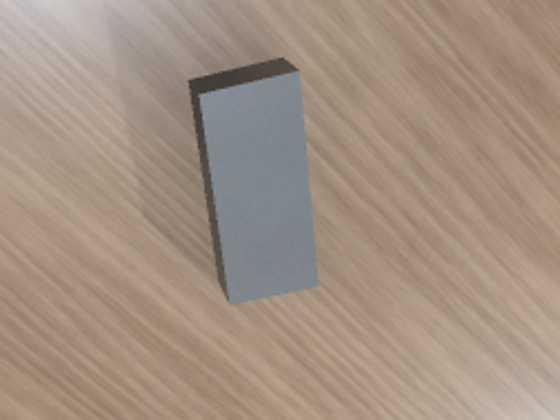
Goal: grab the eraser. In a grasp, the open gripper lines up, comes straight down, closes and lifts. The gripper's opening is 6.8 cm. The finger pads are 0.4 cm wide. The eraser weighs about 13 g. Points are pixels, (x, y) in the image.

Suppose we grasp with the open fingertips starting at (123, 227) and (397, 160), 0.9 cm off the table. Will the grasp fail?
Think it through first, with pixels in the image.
Way in: clear.
The fingers overlap it by 0.3 cm from their tips.
Width at the pads: 2.2 cm
Once gripped, the pads press on it head-on.
Weight: about 13 g
Center of mass: (255, 186), 0.1 cm horizontally from the middle of where it's gripped
The pads can hold that.
Answer: No
